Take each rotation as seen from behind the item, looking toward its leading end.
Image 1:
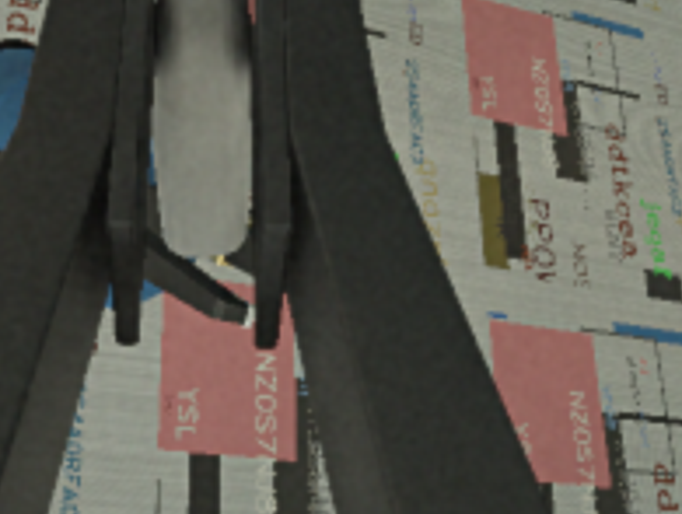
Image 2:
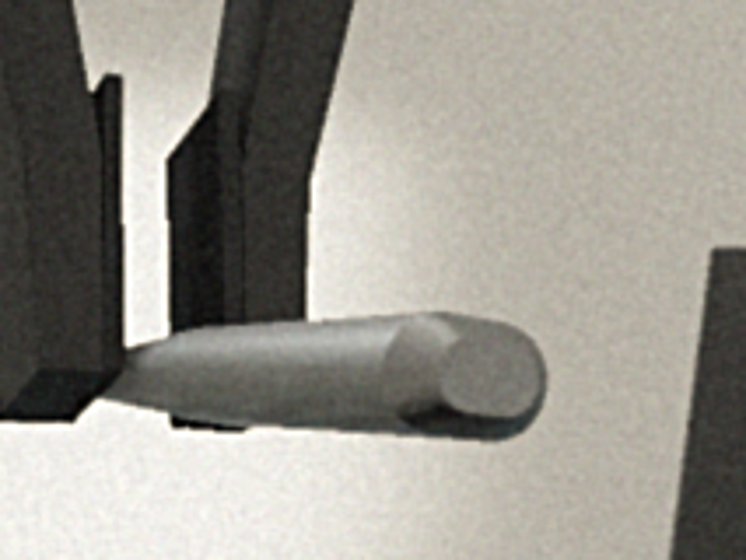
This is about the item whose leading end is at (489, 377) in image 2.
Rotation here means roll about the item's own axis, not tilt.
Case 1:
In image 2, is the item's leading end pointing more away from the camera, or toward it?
Toward

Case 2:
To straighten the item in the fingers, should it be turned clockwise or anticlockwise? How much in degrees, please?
5 degrees clockwise

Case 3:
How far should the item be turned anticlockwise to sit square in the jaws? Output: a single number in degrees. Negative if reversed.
-5
